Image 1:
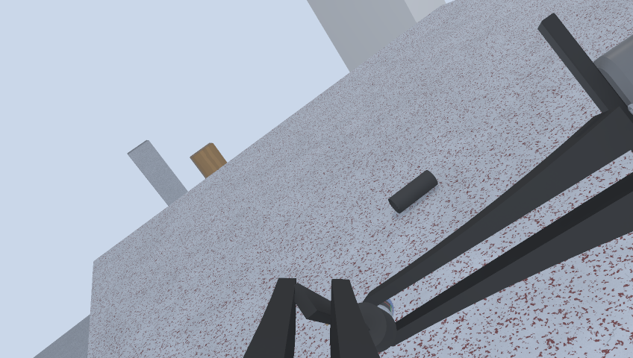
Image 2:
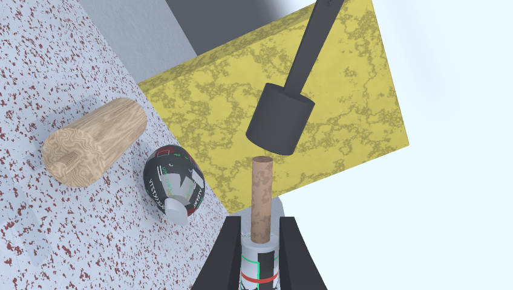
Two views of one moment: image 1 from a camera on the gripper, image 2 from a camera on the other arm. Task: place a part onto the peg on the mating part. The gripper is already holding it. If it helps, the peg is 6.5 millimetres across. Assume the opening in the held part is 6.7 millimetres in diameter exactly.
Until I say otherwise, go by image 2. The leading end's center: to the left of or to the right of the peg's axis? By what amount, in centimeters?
Right, 0.19 cm
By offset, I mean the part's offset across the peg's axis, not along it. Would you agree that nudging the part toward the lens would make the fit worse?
Yes
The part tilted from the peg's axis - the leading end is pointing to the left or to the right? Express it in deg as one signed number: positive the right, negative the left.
-20
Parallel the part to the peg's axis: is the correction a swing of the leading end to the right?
Yes
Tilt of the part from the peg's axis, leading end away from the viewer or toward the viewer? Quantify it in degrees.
Toward, 1°
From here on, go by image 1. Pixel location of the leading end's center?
(375, 330)
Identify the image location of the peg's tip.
(374, 334)
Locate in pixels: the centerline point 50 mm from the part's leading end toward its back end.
(333, 313)
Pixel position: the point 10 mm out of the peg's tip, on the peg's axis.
(373, 340)
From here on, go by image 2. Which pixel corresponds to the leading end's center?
(269, 143)
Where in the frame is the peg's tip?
(262, 159)
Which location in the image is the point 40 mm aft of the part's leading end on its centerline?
(323, 17)
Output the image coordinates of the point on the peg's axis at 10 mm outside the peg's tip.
(263, 128)
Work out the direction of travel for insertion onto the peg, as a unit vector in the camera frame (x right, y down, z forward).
[-0.03, 0.96, 0.29]
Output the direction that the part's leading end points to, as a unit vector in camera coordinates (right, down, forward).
[-0.37, 0.89, 0.27]
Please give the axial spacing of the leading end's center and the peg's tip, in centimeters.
0.57 cm
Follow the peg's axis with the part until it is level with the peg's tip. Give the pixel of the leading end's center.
(268, 161)
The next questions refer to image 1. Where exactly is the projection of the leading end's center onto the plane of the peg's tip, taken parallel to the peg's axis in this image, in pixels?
(376, 327)
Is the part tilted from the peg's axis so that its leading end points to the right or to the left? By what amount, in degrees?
Right, 11°
